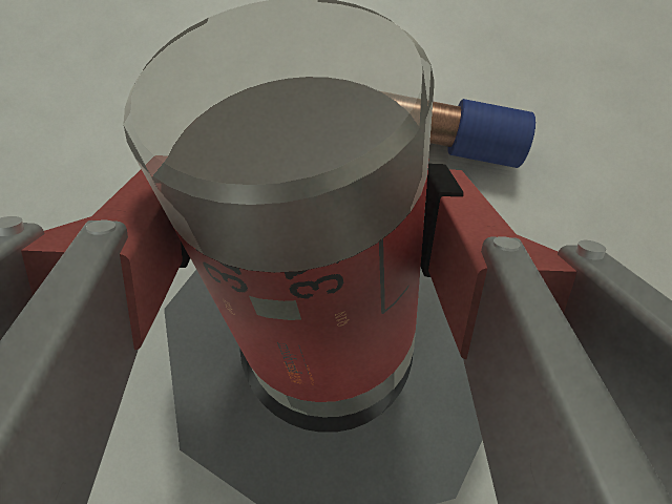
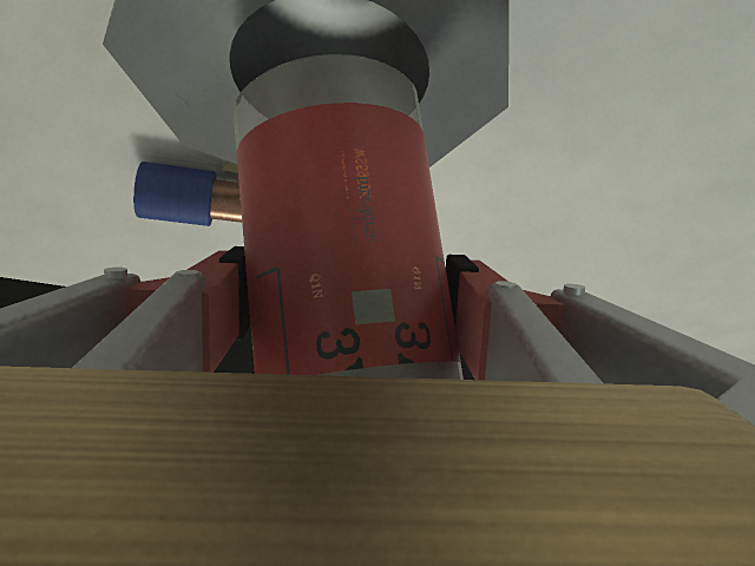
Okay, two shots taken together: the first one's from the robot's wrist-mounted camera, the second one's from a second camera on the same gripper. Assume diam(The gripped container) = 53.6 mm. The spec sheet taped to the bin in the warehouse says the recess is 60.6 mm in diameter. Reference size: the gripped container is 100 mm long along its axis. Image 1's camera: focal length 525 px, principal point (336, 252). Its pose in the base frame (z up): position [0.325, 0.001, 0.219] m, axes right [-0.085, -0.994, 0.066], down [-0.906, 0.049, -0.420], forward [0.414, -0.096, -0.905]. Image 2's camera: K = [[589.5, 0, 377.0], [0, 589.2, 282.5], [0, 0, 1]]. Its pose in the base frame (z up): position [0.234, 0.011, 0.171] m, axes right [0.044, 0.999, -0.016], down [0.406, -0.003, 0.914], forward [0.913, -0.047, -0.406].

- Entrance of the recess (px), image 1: (327, 341)
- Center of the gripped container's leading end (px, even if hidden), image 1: (331, 336)
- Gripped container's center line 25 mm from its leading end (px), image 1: (322, 297)
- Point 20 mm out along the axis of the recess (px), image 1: (330, 324)
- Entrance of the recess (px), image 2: (330, 76)
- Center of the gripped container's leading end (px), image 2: (326, 106)
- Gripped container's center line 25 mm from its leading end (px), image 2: (335, 185)
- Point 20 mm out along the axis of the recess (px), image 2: (327, 129)
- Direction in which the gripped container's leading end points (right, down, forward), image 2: [-0.13, -0.97, 0.22]
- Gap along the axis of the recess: 13.3 mm
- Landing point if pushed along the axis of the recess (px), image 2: (328, 71)
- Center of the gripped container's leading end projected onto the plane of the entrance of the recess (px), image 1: (329, 347)
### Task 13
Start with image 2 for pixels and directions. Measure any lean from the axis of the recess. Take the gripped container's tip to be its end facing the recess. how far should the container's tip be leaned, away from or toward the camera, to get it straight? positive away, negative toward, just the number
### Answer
+10°
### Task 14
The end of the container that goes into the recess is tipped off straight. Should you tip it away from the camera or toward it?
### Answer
away
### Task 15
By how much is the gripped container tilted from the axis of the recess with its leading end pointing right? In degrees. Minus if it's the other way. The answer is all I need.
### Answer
-10
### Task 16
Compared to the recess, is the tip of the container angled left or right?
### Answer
Left.
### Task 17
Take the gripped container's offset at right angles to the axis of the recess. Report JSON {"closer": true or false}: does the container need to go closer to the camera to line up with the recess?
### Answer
{"closer": false}
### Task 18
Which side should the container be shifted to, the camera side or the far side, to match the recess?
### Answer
The far side, 2.1 mm.
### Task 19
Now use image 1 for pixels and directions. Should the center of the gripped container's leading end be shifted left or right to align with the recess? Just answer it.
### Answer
Left
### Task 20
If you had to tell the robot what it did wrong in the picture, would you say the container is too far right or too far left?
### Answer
I'd say it's too far right.
